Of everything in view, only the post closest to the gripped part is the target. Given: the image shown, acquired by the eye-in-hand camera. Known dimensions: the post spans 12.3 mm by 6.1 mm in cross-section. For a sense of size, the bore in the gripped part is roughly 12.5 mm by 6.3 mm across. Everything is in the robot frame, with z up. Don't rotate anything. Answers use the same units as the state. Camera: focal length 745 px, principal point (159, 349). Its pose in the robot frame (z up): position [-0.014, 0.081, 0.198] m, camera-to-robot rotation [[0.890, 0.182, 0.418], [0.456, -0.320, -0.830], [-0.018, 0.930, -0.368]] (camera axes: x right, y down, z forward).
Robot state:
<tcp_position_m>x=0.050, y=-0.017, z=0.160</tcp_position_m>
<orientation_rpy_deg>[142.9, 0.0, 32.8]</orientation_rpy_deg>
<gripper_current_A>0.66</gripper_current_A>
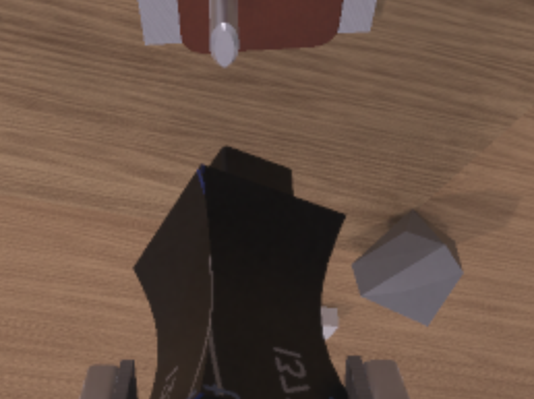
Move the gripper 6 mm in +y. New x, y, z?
x=0.050, y=-0.011, z=0.160
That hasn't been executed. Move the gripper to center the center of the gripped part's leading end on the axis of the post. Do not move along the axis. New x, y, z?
x=0.047, y=-0.014, z=0.160
